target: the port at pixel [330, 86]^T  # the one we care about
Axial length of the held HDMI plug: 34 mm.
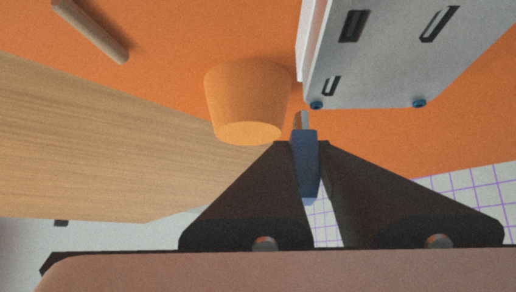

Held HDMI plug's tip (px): (299, 118)
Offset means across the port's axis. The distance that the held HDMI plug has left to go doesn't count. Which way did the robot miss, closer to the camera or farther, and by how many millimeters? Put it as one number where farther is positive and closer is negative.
+17.2 mm
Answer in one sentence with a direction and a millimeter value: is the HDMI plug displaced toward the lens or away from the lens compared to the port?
It is displaced 17.2 mm away from the lens.
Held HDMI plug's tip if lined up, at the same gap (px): (331, 94)
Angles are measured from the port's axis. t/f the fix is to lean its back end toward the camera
false
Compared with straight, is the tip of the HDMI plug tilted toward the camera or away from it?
The tip is tilted 2° away from the camera.
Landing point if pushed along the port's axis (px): (299, 110)
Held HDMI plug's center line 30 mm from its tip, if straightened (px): (304, 192)
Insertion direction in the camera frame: [-0.02, -0.95, 0.32]
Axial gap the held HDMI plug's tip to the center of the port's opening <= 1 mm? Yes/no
No
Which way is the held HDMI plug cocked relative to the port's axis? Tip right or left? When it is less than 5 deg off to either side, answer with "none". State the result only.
none
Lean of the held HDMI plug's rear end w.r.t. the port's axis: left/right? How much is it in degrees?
0 deg
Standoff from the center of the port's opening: 3.2 mm
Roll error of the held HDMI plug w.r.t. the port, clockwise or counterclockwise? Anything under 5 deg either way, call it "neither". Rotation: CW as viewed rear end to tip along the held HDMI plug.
neither
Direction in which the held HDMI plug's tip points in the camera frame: [-0.01, -0.93, 0.36]
